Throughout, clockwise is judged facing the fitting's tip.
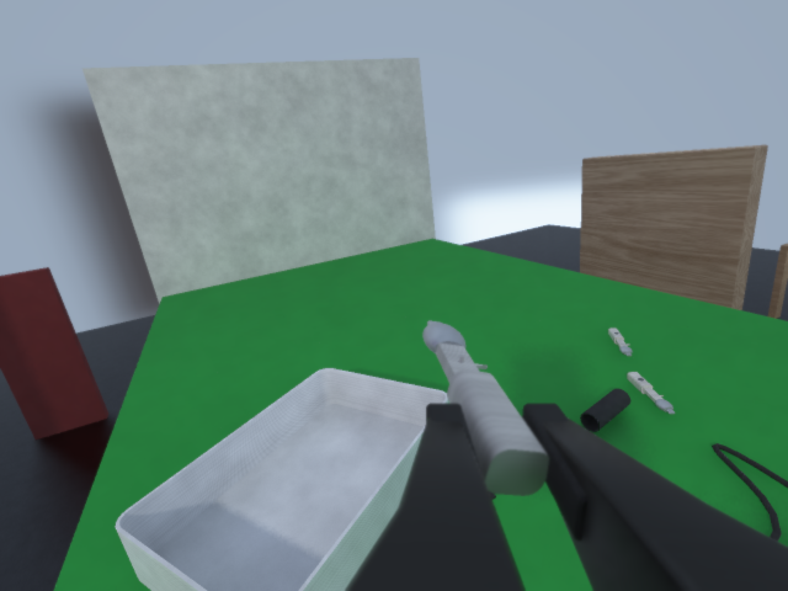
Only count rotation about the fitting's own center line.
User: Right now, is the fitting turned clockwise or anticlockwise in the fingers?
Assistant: anticlockwise
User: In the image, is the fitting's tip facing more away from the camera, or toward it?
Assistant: away
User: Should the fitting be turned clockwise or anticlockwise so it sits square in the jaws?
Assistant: clockwise
